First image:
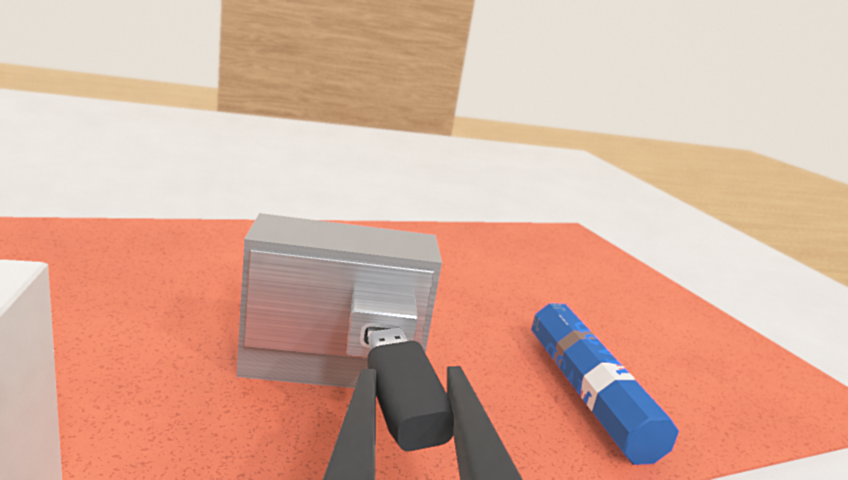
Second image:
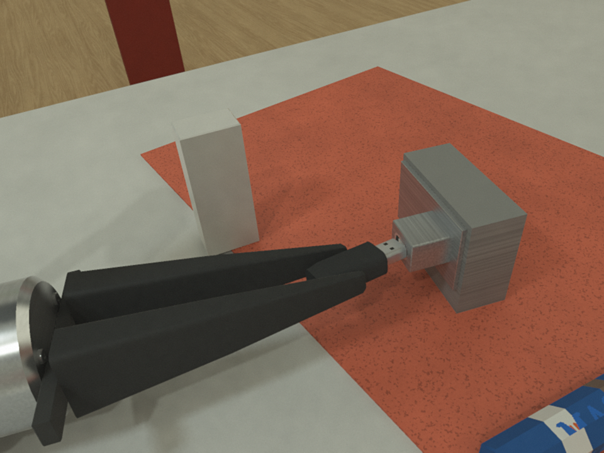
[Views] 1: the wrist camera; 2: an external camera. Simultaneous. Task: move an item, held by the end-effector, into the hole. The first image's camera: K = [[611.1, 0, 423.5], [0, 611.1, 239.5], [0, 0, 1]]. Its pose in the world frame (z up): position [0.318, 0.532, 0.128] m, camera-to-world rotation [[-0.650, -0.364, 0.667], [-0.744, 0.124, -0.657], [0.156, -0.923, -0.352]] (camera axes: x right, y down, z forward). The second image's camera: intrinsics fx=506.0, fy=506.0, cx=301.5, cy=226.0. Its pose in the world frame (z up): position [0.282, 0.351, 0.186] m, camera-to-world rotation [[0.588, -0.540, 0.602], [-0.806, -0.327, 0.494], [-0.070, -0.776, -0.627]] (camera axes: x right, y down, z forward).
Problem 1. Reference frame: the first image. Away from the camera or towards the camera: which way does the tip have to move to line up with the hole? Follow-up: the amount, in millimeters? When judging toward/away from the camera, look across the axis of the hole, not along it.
away, 0.3 mm
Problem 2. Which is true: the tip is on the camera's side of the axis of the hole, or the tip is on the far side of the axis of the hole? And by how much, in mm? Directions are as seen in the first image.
camera's side, 0.3 mm
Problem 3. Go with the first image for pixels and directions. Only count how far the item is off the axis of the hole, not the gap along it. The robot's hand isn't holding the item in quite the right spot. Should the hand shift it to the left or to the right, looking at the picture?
It should shift it to the left.
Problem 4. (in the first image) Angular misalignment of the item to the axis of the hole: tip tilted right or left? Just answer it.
left
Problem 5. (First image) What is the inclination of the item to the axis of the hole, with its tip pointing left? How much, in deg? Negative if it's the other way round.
12
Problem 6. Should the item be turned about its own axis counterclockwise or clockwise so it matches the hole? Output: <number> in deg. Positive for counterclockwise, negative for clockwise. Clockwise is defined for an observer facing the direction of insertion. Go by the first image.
-9
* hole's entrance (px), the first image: [381, 336]
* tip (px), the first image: [385, 338]
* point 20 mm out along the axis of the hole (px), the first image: [381, 374]
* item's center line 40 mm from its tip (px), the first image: [422, 421]
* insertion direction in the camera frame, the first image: [-0.07, -0.36, 0.93]
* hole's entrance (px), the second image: [400, 246]
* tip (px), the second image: [399, 247]
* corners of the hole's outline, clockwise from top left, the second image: [396, 233], [406, 248], [405, 259], [395, 244]
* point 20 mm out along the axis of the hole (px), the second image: [358, 257]
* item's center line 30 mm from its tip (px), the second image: [341, 272]
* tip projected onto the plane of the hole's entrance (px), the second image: [402, 247]
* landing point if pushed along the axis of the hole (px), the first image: [385, 335]
